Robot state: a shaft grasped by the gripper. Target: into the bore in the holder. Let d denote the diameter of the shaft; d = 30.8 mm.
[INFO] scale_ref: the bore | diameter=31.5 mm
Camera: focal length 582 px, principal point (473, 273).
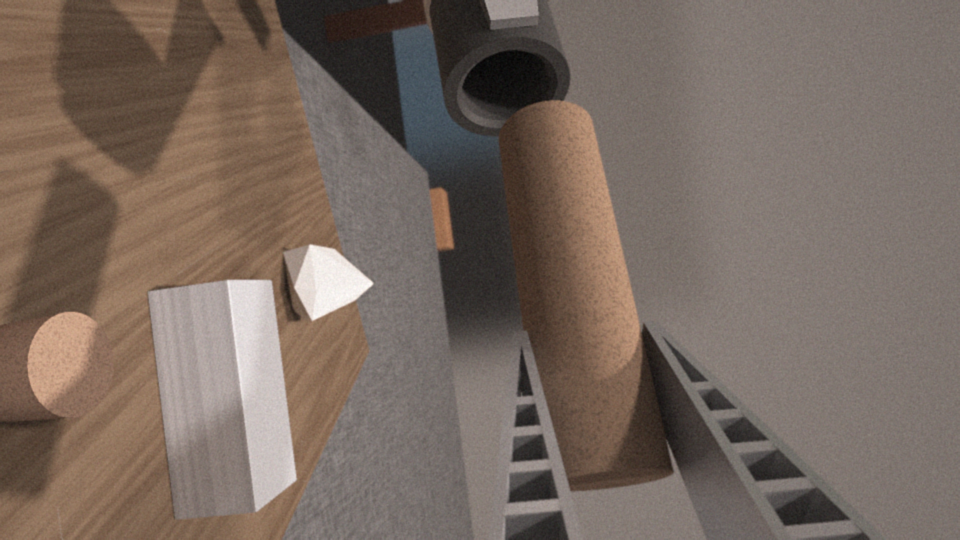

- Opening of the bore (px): (507, 91)
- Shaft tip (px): (545, 135)
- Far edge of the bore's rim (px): (515, 121)
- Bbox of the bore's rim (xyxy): [462, 54, 551, 124]
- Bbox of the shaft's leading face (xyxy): [498, 100, 592, 165]
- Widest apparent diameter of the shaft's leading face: 95 px
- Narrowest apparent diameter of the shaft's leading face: 62 px
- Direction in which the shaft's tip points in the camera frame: [-0.08, -0.88, 0.47]
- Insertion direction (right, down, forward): [-0.15, -0.86, 0.48]
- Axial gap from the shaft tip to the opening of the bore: 23.7 mm
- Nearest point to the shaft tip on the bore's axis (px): (519, 142)
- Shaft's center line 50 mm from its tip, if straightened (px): (581, 266)

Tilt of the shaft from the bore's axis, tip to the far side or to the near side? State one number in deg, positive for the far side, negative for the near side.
0

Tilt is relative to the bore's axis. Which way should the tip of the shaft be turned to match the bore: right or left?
Left

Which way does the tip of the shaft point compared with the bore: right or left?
Right
